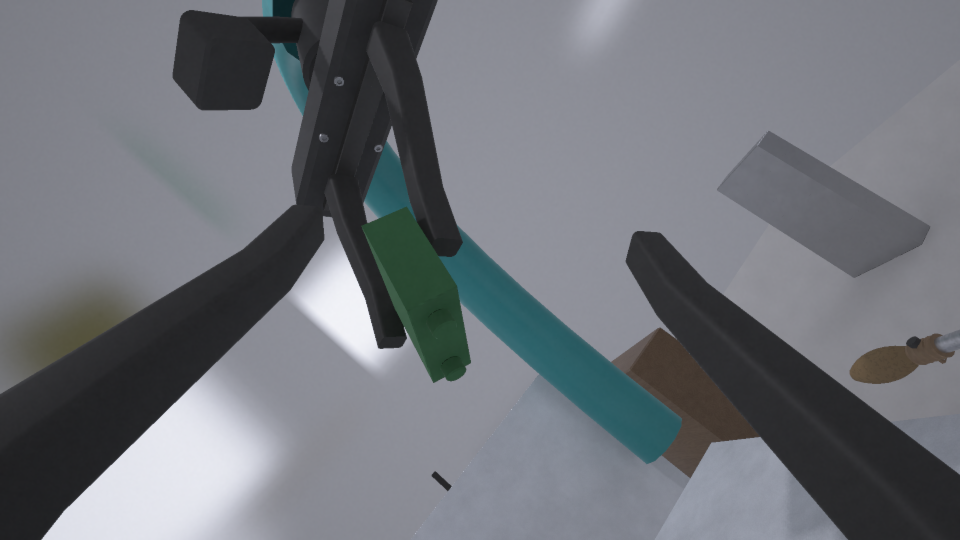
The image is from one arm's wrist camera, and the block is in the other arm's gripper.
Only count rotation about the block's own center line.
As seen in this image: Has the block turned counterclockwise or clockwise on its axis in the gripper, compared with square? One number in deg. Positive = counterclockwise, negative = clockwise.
30.3
